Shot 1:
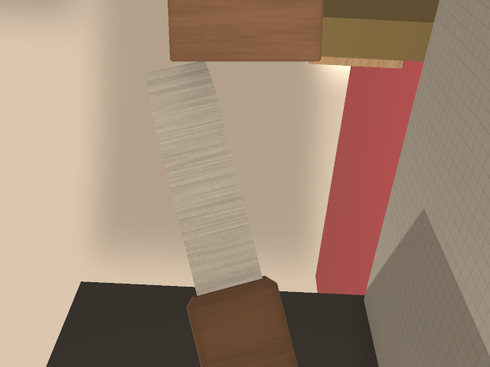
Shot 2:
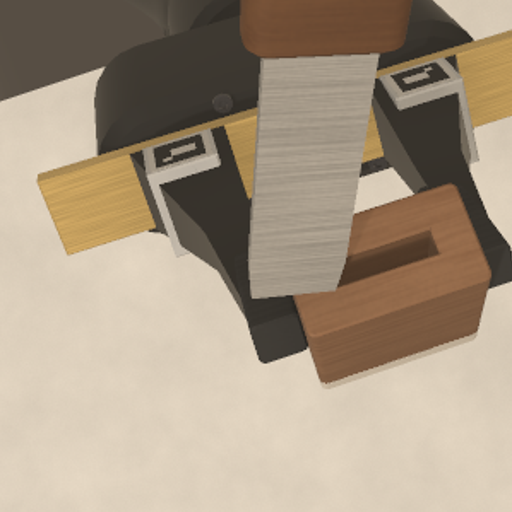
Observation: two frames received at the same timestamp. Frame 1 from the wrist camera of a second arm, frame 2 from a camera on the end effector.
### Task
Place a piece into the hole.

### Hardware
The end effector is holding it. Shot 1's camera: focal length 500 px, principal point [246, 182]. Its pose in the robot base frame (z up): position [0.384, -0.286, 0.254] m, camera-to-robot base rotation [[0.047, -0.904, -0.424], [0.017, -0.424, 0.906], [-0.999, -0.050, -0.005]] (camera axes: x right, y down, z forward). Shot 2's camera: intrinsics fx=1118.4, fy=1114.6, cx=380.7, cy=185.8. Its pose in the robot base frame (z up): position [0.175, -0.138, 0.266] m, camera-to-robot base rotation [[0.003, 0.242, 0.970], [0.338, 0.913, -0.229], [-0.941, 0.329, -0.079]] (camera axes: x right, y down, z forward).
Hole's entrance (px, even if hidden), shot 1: [245, 59]
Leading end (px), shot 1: [175, 67]
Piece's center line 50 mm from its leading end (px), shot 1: [227, 276]
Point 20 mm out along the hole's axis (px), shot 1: [245, 145]
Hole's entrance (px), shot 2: [384, 257]
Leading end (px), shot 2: [293, 292]
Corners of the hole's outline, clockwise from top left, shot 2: [329, 261], [430, 229], [439, 252], [337, 286]
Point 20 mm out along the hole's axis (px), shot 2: [383, 212]
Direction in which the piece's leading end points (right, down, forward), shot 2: [-0.13, 0.69, 0.71]
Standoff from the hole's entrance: 1.7 mm
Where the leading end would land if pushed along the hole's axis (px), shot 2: [294, 295]
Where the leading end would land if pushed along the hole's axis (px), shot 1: [175, 59]
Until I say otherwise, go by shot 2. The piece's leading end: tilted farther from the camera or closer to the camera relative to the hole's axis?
Closer
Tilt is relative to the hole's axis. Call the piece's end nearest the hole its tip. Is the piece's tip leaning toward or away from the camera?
It's leaning toward the camera.
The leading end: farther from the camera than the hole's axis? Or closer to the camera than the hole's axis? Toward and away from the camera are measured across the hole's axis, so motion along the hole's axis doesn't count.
Closer
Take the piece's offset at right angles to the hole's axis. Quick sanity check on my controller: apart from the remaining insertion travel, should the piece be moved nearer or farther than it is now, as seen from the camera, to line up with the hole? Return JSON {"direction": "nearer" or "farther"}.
{"direction": "farther"}
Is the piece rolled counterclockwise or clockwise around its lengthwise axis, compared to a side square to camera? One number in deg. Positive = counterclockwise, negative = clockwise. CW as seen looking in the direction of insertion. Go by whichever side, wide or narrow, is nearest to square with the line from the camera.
15
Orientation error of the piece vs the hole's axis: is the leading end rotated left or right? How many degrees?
Left, 11°
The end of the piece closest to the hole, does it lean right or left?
It leans left.
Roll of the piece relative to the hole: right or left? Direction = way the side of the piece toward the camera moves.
Left
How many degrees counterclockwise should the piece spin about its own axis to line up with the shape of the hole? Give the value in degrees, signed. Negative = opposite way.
7
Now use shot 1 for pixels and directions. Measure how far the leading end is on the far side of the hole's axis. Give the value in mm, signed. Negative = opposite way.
2.6
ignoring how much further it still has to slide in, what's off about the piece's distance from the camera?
it's too far
